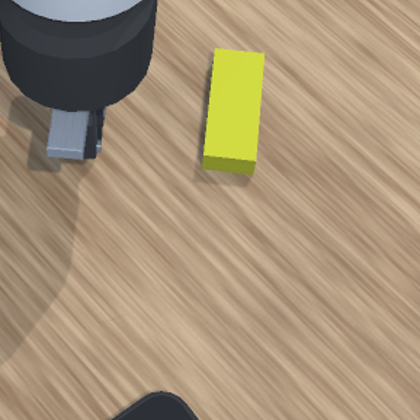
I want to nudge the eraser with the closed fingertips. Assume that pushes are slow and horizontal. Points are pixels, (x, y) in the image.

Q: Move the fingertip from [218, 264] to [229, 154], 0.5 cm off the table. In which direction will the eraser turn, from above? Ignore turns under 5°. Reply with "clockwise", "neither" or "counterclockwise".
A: neither
